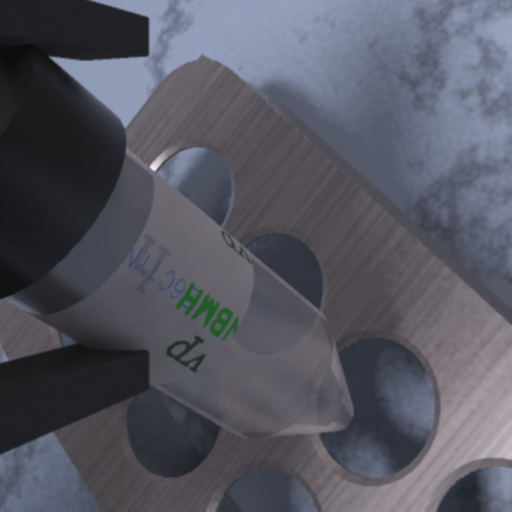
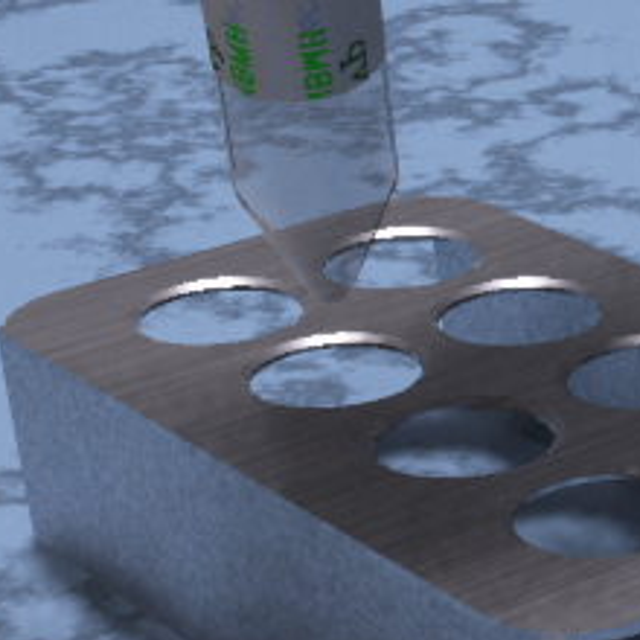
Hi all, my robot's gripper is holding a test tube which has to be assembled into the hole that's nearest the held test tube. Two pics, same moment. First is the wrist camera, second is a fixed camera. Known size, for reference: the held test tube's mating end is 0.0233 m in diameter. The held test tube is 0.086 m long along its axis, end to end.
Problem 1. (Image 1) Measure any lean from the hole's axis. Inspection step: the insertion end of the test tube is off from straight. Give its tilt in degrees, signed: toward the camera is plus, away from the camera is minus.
6°

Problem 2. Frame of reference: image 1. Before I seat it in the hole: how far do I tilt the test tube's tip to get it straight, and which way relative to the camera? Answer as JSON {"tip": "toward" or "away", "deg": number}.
{"tip": "away", "deg": 6}

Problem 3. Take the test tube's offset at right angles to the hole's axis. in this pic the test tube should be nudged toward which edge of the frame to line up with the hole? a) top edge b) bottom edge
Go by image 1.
a

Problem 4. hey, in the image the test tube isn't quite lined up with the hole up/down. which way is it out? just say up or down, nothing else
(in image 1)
down

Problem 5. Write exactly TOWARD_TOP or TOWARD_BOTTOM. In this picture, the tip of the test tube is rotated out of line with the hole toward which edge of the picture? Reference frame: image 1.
TOWARD_BOTTOM

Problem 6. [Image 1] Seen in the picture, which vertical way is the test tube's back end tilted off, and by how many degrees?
Up, 19°
